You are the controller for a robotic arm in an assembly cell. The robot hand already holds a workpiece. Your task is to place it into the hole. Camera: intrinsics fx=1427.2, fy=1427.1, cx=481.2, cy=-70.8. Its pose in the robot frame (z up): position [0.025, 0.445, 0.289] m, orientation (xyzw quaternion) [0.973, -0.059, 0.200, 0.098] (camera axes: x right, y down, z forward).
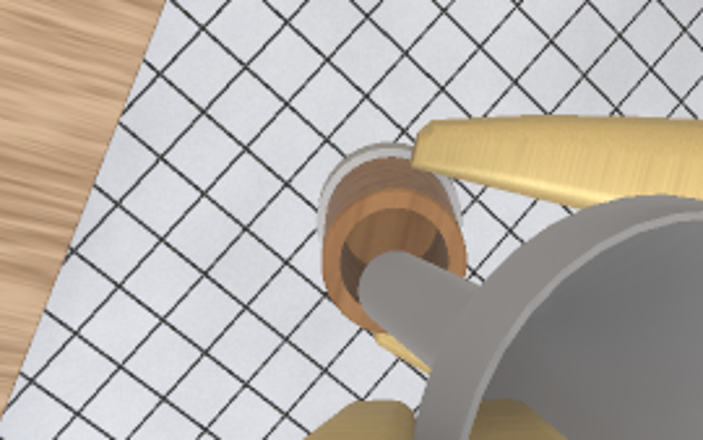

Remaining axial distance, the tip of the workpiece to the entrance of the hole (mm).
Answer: Unclear from nearly end-on: probably 0 to 22 mm. A look from the side would help.
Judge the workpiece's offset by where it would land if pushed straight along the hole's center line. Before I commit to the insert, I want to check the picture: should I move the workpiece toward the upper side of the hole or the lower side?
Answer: Move it toward the upper side in the picture.
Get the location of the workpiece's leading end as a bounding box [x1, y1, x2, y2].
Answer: [358, 250, 427, 324]
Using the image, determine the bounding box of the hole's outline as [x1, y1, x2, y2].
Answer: [340, 208, 448, 316]
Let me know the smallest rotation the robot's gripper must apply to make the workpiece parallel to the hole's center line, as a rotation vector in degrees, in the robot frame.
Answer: [-2, -18, 3]
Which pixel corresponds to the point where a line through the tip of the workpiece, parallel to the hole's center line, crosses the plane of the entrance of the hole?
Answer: (392, 284)
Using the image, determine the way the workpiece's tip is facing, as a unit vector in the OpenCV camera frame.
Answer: [-0.40, 0.01, 0.92]
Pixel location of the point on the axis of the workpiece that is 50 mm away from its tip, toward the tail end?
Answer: (540, 380)
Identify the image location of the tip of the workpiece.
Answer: (393, 287)
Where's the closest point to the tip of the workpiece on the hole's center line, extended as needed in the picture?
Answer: (394, 265)
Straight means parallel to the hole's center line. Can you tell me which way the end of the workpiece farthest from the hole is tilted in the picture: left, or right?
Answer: Right
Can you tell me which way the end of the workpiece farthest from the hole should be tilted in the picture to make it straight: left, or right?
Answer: Left
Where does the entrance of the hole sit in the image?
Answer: (394, 262)
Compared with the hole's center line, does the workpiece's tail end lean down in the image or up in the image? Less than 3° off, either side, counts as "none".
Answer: none
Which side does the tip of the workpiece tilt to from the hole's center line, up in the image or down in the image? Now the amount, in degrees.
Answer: down, 1°
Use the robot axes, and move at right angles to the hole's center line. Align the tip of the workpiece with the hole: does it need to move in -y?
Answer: no
